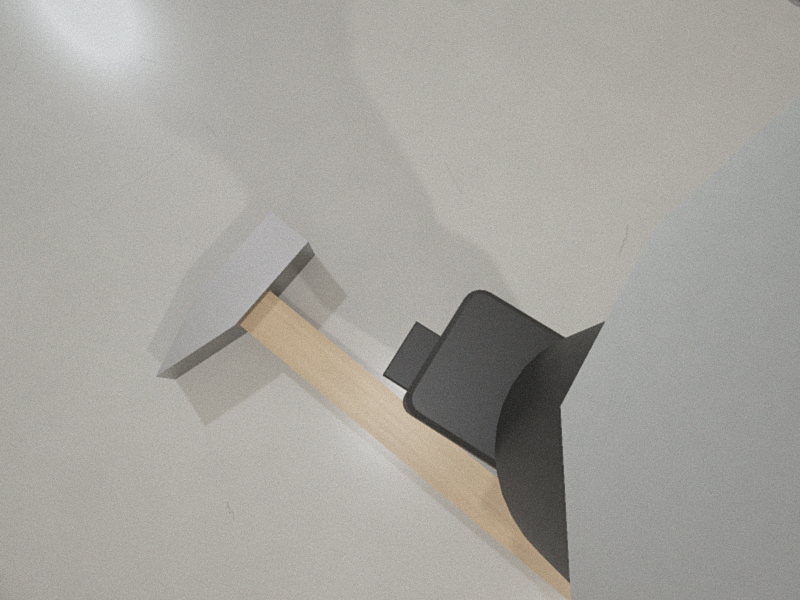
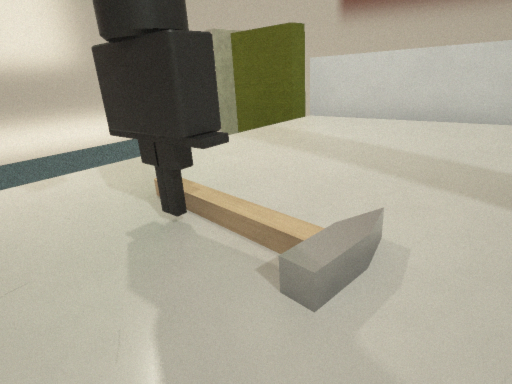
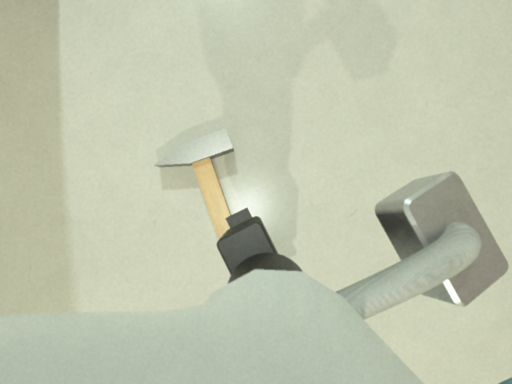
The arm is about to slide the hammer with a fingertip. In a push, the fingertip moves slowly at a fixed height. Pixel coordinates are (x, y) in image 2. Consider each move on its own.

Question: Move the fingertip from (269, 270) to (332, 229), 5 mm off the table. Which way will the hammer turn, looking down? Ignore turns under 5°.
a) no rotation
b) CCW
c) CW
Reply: c

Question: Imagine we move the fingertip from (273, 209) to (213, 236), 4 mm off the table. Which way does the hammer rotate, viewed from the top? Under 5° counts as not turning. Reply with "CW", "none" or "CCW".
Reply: CCW

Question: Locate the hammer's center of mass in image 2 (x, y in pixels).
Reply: (317, 246)

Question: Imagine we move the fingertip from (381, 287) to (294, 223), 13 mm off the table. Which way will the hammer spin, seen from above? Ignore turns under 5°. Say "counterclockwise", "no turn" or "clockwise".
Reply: no turn

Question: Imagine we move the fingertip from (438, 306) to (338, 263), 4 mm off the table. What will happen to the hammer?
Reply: It slides along with almost no turn.

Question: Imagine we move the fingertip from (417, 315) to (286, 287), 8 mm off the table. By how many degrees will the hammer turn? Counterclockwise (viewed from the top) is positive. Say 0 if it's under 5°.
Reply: -26
